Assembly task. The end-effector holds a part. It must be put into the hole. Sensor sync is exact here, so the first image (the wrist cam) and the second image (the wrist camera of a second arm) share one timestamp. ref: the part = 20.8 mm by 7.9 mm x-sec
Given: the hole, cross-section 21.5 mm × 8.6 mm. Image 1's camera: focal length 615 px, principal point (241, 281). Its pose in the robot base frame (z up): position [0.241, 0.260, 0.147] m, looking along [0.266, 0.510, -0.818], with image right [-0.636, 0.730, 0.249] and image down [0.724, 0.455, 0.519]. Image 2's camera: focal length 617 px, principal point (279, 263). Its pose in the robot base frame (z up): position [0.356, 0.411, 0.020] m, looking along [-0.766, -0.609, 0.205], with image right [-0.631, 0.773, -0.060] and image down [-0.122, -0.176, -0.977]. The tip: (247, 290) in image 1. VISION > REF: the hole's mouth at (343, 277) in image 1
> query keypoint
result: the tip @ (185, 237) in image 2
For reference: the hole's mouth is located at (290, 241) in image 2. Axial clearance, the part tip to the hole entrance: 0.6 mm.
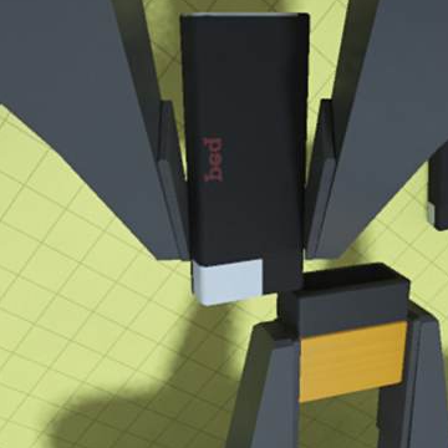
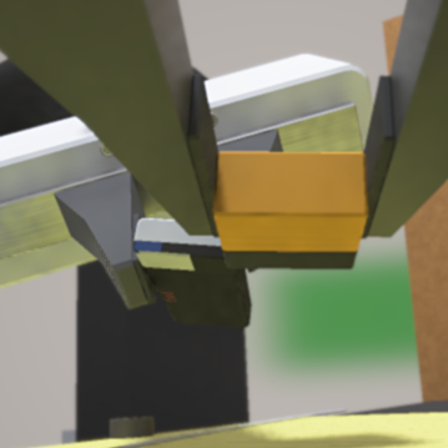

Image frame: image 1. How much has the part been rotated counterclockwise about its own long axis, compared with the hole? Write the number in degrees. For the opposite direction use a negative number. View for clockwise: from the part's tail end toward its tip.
+4

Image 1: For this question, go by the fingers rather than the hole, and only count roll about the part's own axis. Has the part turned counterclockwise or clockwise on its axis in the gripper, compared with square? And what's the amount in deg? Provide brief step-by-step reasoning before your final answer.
Across its tip, its midline runs from (198, 298) to (294, 282)
Square in the fingers, that would run from (195, 290) to (299, 290)
So it's rolled about 23° counterclockwise
Answer: counterclockwise, 23°

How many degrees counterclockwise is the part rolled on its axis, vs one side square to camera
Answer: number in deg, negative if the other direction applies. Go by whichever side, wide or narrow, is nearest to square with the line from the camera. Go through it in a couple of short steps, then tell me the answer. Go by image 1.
Across its tip, its midline runs from (198, 298) to (294, 282)
Square to the camera, that would run from (195, 290) to (299, 290)
So it's rolled about 23° counterclockwise
Answer: +23

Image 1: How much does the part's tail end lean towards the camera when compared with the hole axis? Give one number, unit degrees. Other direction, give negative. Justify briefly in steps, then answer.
If it were straight, the part would be seen about 67° from end-on
It's seen about 67° from end-on
Its tail end leans 67 - 67 = 0°
Answer: 0

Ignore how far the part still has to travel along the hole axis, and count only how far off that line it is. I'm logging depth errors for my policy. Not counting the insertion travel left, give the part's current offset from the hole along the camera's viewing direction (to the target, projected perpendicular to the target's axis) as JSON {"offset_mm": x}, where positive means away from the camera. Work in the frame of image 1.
{"offset_mm": -9.4}

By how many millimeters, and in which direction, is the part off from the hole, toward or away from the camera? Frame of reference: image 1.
9.4 mm toward the camera

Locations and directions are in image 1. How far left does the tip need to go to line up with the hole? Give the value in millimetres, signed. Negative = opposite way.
-18.8

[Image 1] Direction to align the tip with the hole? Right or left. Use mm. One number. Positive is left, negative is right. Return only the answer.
-18.8
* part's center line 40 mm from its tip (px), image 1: (246, 70)
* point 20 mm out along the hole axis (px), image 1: (348, 180)
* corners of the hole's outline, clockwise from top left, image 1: (286, 276), (379, 264), (401, 278), (303, 292)
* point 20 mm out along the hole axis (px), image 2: (289, 277)
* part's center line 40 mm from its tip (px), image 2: (209, 301)
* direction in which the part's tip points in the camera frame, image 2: [-0.01, -0.38, -0.93]
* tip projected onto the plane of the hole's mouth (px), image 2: (185, 236)
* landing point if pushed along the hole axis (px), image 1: (247, 293)

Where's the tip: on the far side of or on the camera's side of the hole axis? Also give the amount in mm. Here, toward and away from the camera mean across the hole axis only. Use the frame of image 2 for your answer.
far side, 5.2 mm

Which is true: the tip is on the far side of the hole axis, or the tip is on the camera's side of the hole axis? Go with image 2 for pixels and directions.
far side
